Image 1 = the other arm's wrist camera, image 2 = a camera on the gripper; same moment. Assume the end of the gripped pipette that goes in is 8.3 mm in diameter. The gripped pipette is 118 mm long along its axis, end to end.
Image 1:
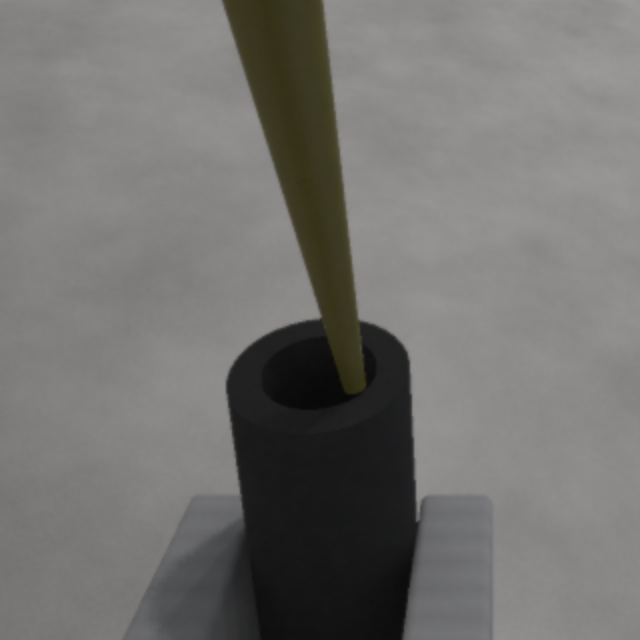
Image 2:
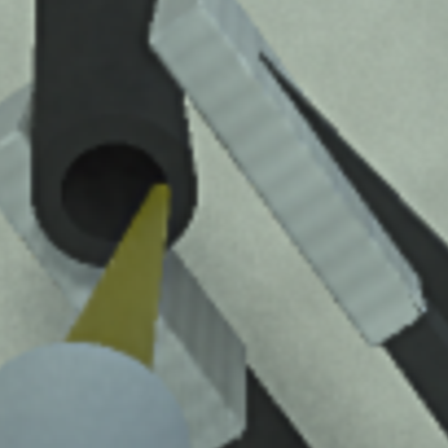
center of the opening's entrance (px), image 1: (319, 371)
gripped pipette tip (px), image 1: (355, 387)
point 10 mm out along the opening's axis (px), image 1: (309, 261)
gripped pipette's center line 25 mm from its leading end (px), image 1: (289, 73)
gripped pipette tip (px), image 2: (160, 193)
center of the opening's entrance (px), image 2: (114, 192)
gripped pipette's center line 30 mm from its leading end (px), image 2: (107, 357)
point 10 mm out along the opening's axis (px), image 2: (117, 242)
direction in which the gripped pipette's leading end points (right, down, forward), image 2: [0.12, -0.33, 0.94]
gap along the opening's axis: 0.2 mm
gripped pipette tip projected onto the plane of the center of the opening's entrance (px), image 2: (160, 191)
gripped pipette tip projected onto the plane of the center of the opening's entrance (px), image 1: (355, 390)

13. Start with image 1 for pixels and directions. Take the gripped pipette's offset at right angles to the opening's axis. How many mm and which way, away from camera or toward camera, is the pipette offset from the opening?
2.9 mm toward the camera.

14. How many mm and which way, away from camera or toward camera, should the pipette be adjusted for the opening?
2.9 mm away from the camera.

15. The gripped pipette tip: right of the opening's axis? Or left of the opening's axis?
right

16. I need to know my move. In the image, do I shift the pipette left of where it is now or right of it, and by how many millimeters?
Left of it, 2.6 mm

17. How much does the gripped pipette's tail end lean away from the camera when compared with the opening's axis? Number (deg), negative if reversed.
8

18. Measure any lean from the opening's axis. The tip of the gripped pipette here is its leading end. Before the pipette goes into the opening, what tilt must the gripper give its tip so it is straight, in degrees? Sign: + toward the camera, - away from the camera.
-8°

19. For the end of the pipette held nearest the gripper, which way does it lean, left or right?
left

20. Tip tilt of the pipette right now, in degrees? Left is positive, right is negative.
-6°

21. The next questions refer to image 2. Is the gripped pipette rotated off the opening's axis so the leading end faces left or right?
right

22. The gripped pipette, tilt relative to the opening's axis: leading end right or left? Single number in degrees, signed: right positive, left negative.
10
